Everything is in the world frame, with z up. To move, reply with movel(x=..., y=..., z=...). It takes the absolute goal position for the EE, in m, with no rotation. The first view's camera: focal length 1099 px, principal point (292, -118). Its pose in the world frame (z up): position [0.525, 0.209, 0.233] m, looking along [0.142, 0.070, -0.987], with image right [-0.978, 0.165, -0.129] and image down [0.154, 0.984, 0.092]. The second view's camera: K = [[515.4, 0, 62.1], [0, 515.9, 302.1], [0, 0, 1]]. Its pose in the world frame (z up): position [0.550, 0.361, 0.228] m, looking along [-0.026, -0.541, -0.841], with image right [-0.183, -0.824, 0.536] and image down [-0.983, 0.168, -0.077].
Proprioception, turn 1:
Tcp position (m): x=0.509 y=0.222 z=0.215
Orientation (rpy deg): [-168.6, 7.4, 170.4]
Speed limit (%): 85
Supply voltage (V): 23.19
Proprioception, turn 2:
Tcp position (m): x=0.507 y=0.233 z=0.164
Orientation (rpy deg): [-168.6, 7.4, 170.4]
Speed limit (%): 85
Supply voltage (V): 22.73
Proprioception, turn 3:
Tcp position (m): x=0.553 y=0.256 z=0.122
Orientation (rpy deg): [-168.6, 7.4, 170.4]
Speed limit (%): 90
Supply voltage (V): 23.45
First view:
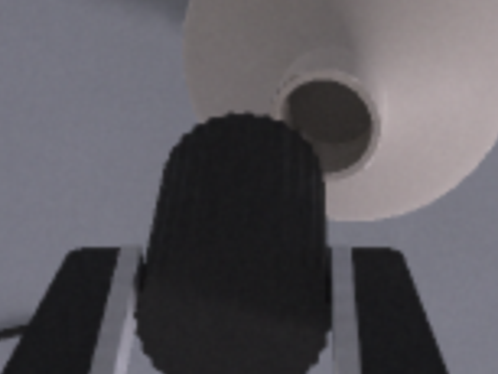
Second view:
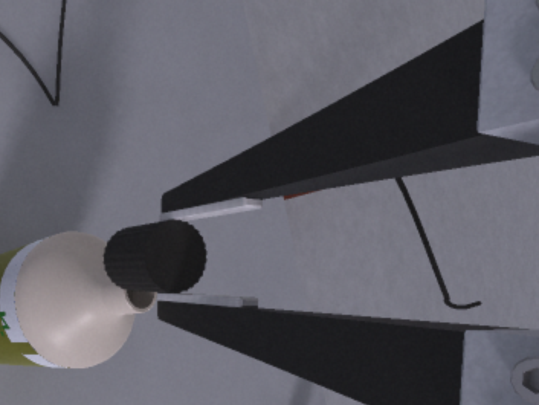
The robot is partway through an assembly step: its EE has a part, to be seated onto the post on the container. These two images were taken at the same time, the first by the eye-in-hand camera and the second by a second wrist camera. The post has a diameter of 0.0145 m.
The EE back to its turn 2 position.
movel(x=0.507, y=0.233, z=0.164)
